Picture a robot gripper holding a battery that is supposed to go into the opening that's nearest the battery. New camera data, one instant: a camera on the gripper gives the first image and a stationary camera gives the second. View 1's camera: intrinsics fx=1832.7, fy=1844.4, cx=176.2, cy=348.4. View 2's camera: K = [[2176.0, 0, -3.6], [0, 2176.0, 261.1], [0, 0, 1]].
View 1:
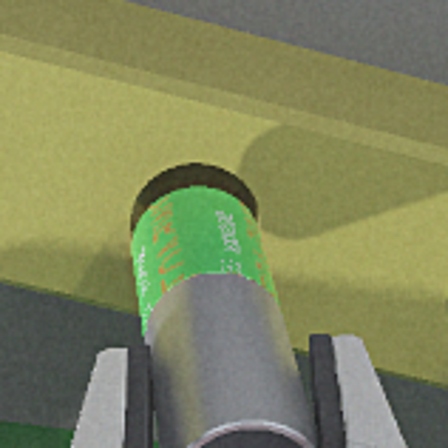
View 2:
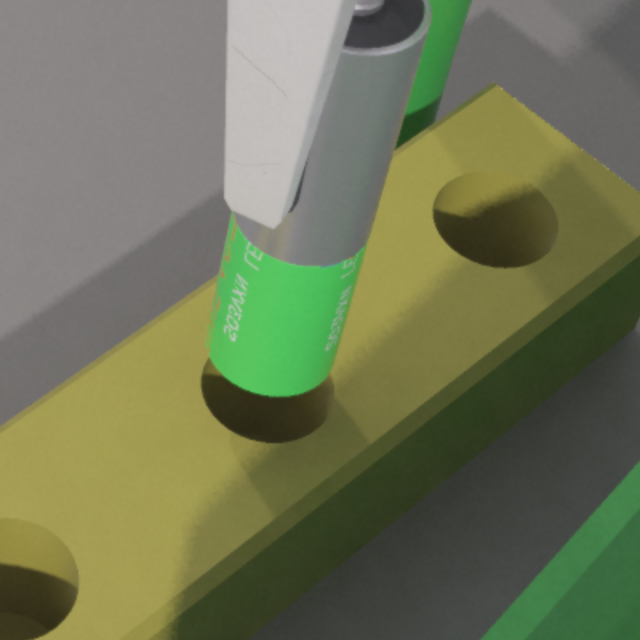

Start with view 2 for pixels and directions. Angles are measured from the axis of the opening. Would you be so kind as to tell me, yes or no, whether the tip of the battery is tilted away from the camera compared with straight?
No

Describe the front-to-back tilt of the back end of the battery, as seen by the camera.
Leaning away from the camera

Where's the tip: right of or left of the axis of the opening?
left

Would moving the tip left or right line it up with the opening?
right

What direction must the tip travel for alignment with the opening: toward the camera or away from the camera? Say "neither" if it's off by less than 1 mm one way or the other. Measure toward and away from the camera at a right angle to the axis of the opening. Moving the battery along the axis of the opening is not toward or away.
neither

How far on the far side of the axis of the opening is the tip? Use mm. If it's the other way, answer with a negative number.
0

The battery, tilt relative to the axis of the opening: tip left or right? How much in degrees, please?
left, 1 degree

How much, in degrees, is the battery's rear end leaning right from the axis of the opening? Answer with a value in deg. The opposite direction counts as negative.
1
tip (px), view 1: (195, 244)
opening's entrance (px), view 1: (195, 223)
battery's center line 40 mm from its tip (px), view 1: (235, 433)
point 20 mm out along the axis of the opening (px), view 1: (197, 305)
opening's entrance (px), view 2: (267, 387)
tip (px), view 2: (269, 347)
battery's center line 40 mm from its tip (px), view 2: (336, 79)
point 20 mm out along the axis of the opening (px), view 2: (291, 277)
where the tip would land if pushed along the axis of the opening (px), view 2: (261, 384)
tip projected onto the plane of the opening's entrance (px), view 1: (195, 217)

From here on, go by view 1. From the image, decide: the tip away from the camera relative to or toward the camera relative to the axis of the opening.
toward
